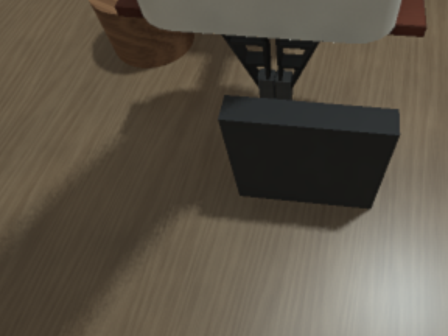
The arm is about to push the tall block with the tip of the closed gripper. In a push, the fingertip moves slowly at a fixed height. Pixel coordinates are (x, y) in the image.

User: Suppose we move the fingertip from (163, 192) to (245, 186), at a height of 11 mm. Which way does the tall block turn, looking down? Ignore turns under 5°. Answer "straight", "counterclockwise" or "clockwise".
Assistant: straight

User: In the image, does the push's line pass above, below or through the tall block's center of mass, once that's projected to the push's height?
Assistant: Through it

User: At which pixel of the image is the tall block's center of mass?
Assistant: (307, 159)

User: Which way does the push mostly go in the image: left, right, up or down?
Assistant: right
